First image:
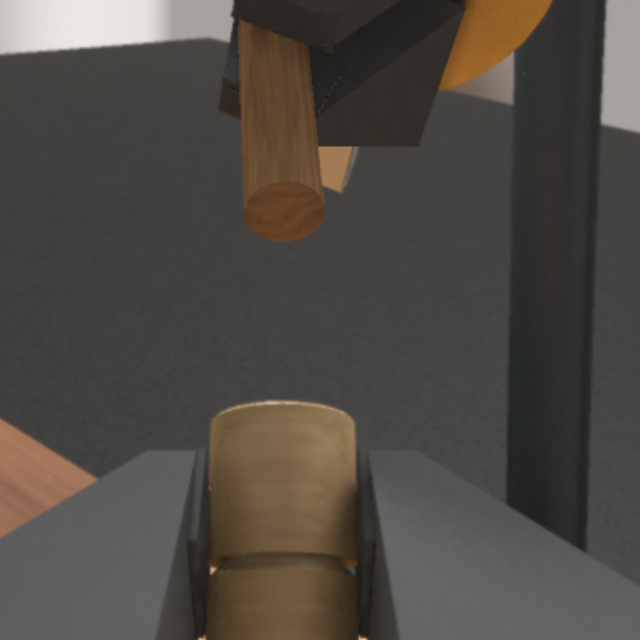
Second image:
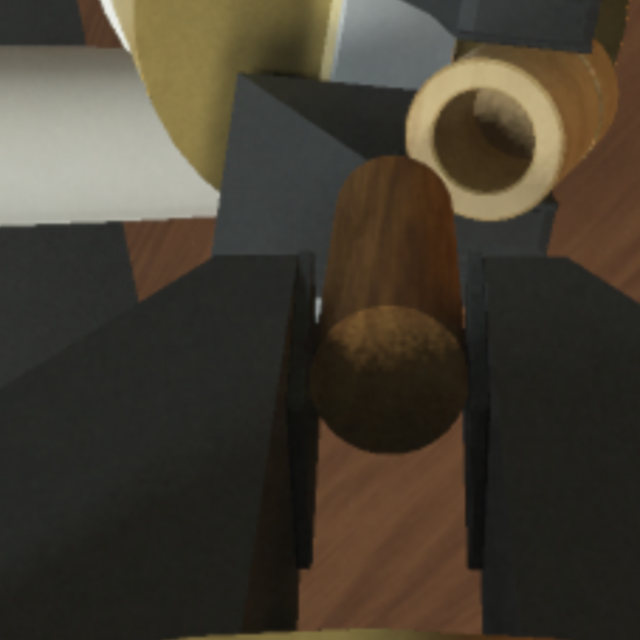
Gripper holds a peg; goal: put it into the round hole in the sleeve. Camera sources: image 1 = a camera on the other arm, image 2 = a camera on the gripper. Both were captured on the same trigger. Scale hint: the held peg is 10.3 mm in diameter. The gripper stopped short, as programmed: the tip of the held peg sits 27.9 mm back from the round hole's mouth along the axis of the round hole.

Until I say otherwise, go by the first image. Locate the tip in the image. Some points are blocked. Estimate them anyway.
[284, 212]
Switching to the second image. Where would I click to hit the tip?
[394, 212]
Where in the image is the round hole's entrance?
[483, 141]
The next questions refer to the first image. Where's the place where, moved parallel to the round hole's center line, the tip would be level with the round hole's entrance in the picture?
[283, 422]
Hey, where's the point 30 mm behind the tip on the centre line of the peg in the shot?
[274, 68]
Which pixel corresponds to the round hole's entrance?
[282, 422]
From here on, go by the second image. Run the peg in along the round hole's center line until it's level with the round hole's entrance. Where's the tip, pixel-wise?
[482, 142]
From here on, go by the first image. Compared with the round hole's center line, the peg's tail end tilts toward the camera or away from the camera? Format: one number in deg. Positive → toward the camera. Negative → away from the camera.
-18.2
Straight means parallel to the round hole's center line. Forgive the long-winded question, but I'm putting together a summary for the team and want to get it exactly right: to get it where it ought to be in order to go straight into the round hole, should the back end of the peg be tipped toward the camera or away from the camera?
Toward
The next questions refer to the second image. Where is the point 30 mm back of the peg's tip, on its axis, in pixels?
[390, 331]
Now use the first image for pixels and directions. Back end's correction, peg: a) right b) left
a
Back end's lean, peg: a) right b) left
b
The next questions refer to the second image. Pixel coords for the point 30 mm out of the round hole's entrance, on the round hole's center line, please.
[386, 217]
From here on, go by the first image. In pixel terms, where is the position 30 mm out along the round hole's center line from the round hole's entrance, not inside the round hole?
[283, 198]
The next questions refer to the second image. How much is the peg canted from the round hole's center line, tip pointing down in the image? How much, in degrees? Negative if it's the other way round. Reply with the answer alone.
-0.2
